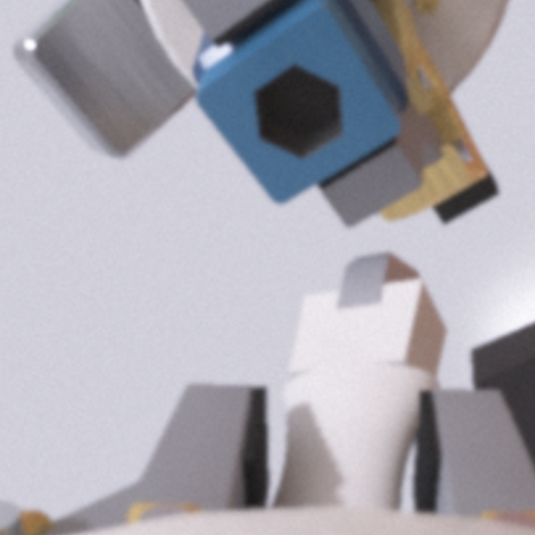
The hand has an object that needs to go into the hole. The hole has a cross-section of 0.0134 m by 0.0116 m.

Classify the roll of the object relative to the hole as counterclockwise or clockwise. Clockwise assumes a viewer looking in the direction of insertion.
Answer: clockwise

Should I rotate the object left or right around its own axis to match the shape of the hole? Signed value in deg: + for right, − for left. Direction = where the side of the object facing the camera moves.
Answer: -11

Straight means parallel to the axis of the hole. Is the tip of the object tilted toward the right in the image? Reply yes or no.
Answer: yes

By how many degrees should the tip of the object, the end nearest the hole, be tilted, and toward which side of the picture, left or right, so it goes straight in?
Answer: 10° to the left

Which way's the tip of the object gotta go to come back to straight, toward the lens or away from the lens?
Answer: Away

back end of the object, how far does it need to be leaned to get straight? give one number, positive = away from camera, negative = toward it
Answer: -16°

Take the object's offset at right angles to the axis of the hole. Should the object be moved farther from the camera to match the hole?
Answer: No

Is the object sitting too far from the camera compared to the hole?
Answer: Yes

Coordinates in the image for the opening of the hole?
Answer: (299, 113)

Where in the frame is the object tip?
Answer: (384, 275)

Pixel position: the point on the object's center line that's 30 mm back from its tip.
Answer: (342, 472)

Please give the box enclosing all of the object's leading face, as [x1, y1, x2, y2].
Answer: [352, 252, 416, 297]

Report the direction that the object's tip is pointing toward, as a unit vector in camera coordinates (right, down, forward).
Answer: [0.19, -0.86, 0.48]

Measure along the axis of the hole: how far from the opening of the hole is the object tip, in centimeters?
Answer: 2.63 cm

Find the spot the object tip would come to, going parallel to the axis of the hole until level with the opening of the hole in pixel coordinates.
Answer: (380, 177)

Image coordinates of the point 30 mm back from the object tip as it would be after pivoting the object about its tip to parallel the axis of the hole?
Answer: (389, 429)
